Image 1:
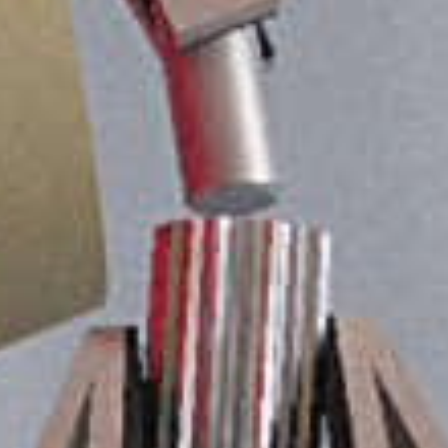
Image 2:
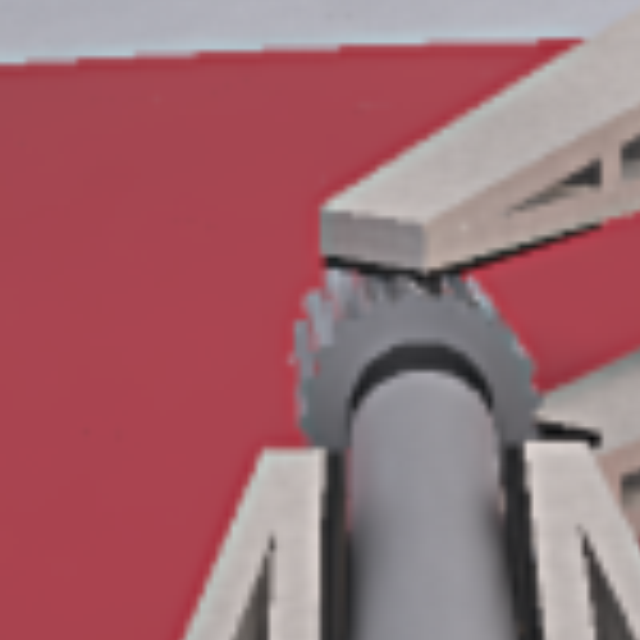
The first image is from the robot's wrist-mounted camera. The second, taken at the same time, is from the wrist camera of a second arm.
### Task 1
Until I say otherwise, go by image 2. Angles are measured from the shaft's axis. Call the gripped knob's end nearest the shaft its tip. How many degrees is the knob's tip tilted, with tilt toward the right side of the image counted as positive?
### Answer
4°
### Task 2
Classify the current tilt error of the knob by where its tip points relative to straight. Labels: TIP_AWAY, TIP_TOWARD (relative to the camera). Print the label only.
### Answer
TIP_TOWARD
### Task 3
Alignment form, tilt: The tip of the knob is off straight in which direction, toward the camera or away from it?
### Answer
The tip is off straight by 12° toward the camera.
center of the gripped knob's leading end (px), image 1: [243, 235]
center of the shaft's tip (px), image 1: [236, 206]
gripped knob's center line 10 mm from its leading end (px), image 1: [236, 360]
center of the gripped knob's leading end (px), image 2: [420, 412]
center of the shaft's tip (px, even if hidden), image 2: [422, 431]
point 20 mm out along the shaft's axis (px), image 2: [417, 306]
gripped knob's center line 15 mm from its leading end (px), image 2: [403, 367]
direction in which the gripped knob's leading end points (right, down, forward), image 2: [0.06, 0.25, -0.97]
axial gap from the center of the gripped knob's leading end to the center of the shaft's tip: 2.4 mm
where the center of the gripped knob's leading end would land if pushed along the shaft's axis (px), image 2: [421, 429]
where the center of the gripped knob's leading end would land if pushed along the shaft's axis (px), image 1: [238, 206]
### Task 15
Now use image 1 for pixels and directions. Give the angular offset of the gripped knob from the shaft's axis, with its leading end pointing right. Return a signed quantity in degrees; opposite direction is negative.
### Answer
12
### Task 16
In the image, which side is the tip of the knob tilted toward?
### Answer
Right
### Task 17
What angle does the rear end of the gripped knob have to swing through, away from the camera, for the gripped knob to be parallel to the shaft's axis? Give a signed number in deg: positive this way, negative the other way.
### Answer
-4
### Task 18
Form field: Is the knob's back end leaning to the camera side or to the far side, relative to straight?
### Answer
The back end leans 4° to the far side.
